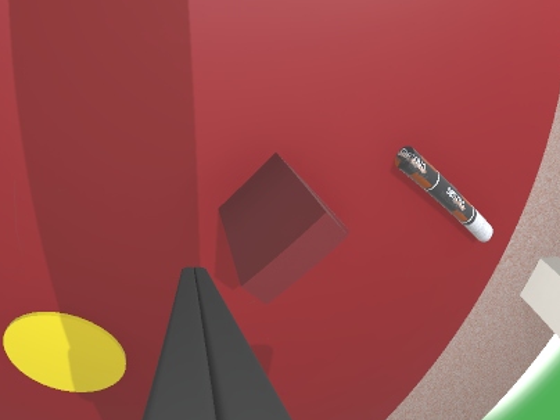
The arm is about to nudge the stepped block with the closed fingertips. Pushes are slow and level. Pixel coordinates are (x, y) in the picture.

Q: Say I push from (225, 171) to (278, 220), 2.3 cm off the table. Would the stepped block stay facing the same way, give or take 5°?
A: Yes.
